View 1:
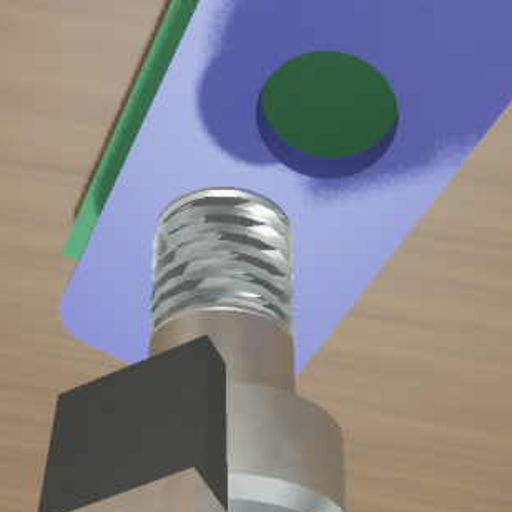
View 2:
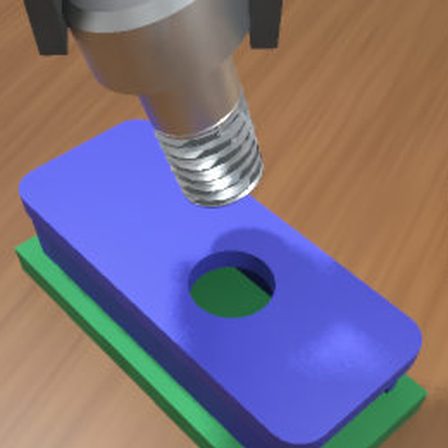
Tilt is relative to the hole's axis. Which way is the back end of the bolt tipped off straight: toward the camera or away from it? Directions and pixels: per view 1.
The back end is tipped away from the camera.
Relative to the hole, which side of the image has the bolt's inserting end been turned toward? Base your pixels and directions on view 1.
Left
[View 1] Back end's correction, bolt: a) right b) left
b
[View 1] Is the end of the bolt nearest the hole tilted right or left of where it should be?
left
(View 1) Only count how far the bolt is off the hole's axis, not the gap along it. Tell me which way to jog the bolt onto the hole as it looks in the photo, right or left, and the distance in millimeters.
Right, 11.0 millimeters
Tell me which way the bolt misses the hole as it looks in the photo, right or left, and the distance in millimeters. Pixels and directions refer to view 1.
Left, 11.0 millimeters
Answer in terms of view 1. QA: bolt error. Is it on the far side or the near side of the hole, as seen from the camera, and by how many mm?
Far side, 9.4 mm
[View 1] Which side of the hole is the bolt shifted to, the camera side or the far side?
The far side, 9.4 mm.
